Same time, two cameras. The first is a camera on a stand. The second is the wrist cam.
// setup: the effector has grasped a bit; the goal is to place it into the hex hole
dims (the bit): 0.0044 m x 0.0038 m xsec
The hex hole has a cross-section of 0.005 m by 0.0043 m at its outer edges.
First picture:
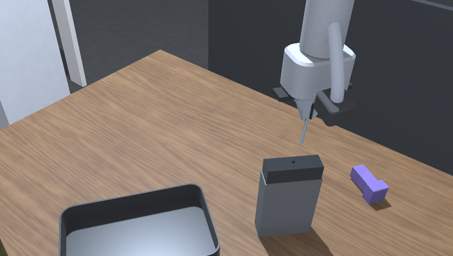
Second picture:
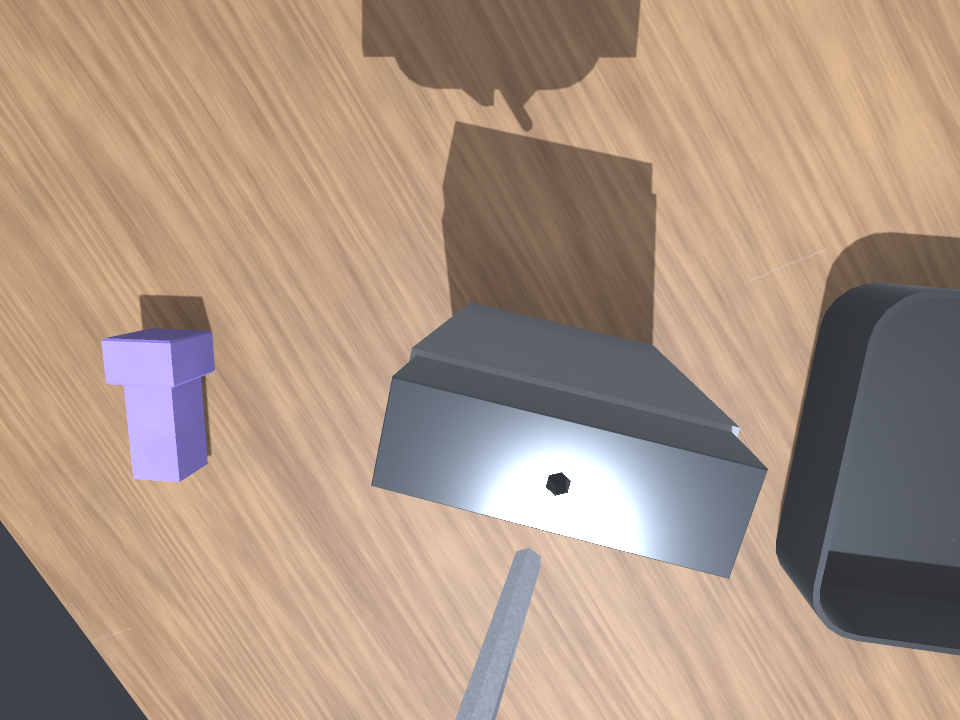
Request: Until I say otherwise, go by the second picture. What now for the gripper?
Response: Swing the bit's tail end 11 deg right and 10 deg towards the camera, pivoting on its tip. Roll it 11 deg clockwise, as seen from its tail end. Shift the bit 5 mm right and 2 mm away from the camera. Then guide it straight in.
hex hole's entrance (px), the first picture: (293, 162)
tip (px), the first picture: (300, 143)
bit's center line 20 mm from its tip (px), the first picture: (304, 130)
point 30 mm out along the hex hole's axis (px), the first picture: (296, 145)
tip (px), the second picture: (528, 558)
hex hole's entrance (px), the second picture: (558, 484)
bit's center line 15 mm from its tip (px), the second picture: (503, 634)
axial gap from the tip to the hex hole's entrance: 32 mm
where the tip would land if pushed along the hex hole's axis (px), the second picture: (533, 476)
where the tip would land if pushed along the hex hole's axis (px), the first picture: (297, 161)

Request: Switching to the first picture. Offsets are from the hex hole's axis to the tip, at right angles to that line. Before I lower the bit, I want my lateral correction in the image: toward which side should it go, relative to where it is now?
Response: The left.

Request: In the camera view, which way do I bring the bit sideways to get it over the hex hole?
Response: To the left
